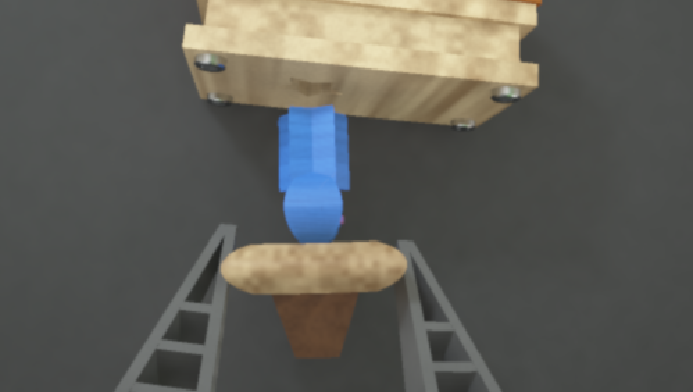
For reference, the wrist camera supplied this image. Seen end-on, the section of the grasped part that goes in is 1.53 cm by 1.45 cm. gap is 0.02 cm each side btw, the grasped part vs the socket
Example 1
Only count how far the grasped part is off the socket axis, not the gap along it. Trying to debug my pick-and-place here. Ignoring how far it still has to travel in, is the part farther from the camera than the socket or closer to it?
Closer
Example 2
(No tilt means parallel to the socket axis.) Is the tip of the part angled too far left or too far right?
Too far left
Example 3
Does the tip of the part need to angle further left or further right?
Further right
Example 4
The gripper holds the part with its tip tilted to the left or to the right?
The tip is tilted to the left.
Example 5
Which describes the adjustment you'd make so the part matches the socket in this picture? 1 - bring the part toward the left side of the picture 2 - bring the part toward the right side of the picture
1
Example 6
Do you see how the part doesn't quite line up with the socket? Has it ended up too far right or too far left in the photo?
It's ended up too far right.
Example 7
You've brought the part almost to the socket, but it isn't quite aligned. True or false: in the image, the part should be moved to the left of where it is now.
True
